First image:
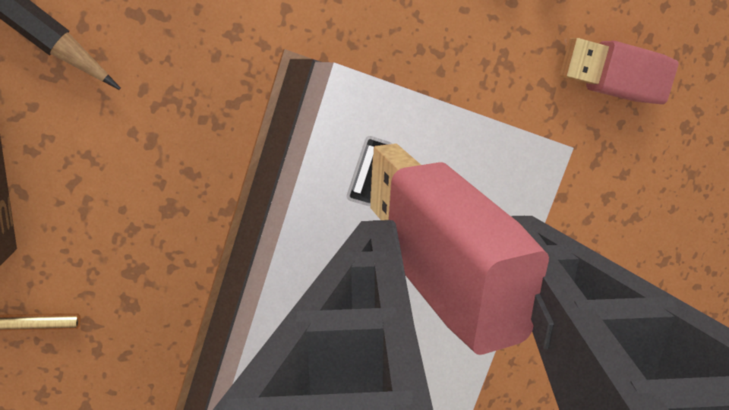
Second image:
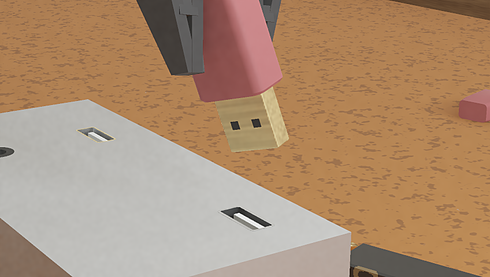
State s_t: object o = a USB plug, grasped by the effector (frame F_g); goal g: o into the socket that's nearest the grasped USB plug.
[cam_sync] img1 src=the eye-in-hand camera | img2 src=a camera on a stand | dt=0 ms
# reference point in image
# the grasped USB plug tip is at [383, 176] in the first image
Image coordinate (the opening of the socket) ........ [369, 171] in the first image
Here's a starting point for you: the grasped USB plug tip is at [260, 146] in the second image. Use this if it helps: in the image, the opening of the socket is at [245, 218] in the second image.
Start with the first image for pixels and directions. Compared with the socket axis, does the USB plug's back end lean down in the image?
Yes
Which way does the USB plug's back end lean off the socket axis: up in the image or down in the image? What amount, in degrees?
Down, 15°
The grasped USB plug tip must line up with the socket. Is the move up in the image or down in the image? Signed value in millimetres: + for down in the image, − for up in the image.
2.1
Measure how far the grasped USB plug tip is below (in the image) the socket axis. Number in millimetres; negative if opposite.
-2.1
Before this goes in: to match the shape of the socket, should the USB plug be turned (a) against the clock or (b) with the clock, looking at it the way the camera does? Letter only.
b
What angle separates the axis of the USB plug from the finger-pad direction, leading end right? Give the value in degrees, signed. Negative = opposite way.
-20
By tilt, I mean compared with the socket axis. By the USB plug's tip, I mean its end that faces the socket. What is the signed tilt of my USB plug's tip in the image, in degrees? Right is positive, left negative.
-10°
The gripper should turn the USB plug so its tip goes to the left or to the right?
So the tip goes to the right.
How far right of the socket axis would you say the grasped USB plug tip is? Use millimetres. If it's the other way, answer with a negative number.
-1.8
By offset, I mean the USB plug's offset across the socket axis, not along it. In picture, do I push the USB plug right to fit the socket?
Yes
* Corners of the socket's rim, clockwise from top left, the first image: [368, 138], [390, 145], [371, 203], [348, 197]
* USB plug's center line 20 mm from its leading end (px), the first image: [441, 234]
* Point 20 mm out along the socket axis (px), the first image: [400, 192]
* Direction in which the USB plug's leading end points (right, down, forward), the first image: [-0.40, -0.47, 0.79]
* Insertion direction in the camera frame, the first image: [-0.25, -0.23, 0.94]
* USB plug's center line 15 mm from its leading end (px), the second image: [237, 76]
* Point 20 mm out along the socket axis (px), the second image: [246, 125]
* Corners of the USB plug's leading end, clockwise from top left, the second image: [230, 152], [242, 144], [290, 139], [278, 148]
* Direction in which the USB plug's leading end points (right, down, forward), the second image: [0.30, 0.92, 0.27]
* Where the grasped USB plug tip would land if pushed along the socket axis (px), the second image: [259, 217]
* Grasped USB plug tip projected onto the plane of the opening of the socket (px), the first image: [360, 161]
